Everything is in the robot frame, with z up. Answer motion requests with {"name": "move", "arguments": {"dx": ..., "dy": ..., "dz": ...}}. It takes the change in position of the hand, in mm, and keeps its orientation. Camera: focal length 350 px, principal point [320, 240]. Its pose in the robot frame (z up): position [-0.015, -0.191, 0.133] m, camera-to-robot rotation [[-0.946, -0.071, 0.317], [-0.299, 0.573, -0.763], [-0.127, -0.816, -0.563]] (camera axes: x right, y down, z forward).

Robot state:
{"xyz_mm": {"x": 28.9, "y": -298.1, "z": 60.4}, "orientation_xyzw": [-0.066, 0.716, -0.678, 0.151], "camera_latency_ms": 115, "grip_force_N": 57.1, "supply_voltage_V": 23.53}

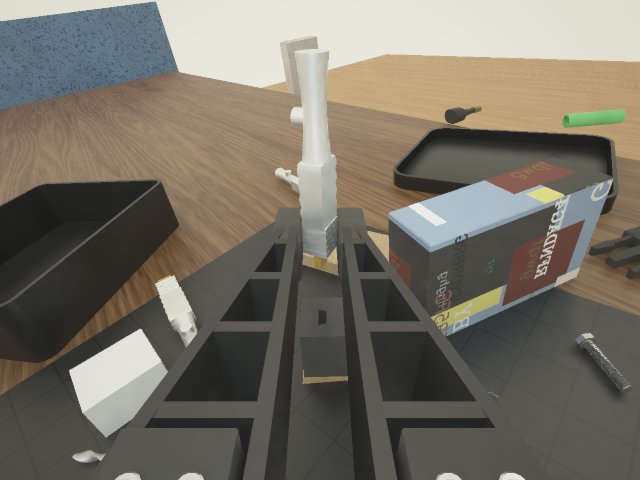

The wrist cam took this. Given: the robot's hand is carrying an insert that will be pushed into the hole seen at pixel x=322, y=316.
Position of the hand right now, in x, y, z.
{"x": 28.9, "y": -298.1, "z": 60.4}
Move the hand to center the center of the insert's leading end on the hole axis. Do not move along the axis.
{"name": "move", "arguments": {"dx": -2.8, "dy": 10.0, "dz": 0.0}}
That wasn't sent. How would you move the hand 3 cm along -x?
{"name": "move", "arguments": {"dx": -30.0, "dy": 0.0, "dz": 0.0}}
